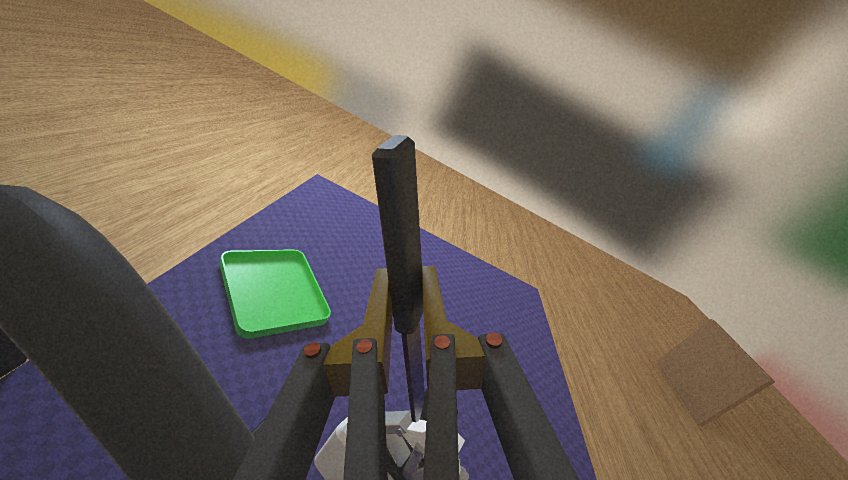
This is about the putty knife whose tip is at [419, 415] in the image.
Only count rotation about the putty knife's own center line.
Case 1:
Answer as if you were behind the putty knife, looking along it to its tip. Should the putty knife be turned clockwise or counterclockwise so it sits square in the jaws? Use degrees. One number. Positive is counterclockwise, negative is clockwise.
19
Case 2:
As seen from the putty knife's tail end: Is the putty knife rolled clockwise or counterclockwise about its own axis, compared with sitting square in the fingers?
clockwise
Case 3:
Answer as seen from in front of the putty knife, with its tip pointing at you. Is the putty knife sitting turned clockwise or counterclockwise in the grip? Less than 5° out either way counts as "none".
counterclockwise
